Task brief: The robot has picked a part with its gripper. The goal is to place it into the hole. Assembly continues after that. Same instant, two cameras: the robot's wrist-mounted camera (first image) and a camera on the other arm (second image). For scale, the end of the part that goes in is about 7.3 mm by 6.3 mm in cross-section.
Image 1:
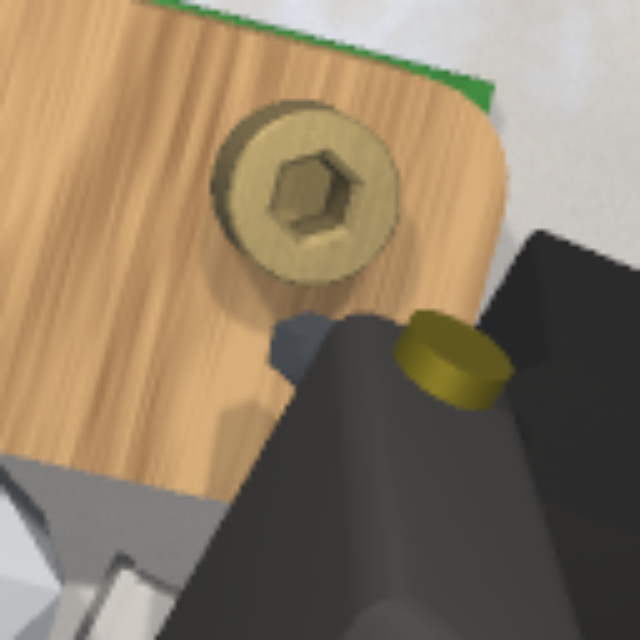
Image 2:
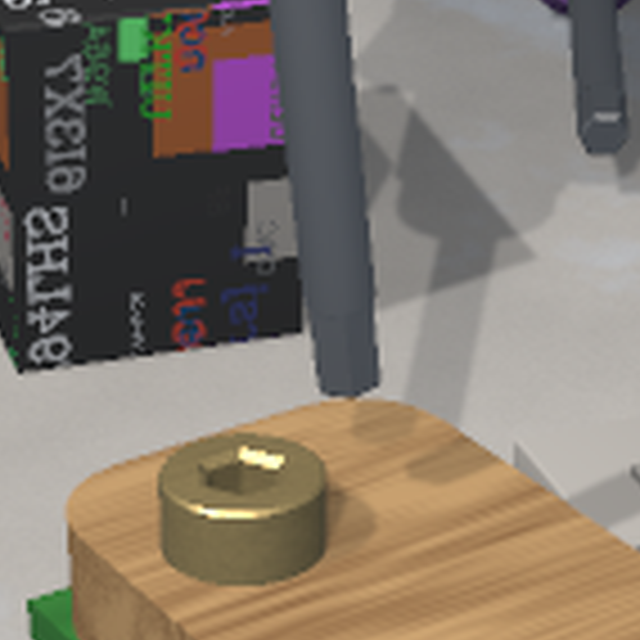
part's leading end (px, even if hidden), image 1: (301, 348)
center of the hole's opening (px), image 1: (316, 199)
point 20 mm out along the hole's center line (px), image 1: (373, 237)
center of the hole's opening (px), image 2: (242, 471)
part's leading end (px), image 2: (349, 383)
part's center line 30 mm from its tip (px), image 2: (319, 112)
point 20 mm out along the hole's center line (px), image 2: (238, 291)
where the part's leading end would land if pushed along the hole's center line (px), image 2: (348, 434)
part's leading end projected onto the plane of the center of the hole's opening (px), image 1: (286, 333)
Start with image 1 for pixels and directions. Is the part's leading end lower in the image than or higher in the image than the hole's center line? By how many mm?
lower, 13.1 mm
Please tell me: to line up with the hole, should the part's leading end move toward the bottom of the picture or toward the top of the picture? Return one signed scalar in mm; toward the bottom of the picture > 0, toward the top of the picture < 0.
-13.1
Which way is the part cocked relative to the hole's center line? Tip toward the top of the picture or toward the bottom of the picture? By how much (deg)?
down, 5.9°
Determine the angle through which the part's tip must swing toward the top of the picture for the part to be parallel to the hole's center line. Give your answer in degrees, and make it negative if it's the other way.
5.9
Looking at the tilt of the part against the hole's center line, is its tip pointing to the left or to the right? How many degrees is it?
left, 2.4°
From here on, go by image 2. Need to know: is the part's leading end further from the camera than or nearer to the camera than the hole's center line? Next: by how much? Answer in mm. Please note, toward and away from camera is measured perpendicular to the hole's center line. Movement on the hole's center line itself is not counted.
further, 7.7 mm
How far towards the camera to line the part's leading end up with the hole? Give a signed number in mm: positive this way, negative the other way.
7.7
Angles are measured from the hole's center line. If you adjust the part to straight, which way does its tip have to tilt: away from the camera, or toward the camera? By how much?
Toward the camera, 2.7 degrees
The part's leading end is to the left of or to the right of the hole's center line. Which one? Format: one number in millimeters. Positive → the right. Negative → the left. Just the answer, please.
11.0
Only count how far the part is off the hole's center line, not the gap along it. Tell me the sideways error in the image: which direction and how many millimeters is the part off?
Right, 11.0 mm
